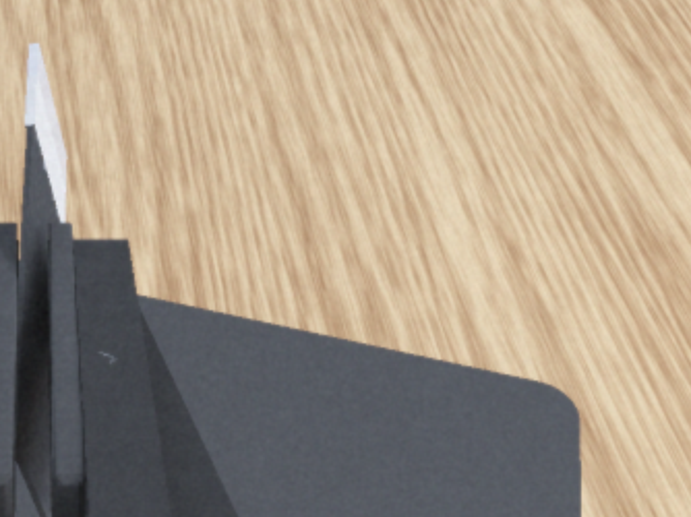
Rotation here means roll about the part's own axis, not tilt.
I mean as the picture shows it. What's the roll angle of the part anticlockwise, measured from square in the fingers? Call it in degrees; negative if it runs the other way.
11

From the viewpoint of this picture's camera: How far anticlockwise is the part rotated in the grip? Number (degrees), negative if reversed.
11

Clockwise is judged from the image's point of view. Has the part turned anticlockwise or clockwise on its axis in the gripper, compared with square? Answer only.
anticlockwise
